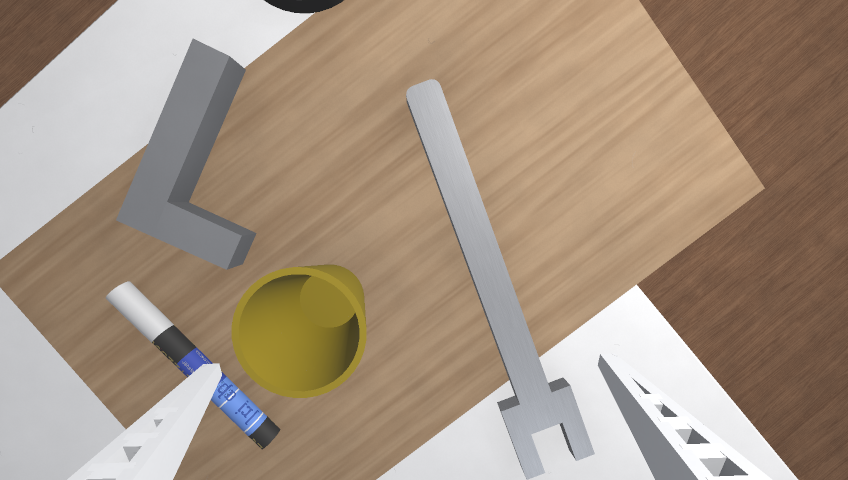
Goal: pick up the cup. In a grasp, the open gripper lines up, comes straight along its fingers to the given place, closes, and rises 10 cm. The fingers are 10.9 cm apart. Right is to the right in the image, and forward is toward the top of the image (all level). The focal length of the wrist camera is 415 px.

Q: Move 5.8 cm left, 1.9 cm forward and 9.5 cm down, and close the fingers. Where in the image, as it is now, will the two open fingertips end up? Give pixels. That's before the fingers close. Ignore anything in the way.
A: (188, 260) and (405, 256)

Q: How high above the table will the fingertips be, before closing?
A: 6.9 cm

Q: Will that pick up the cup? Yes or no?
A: No
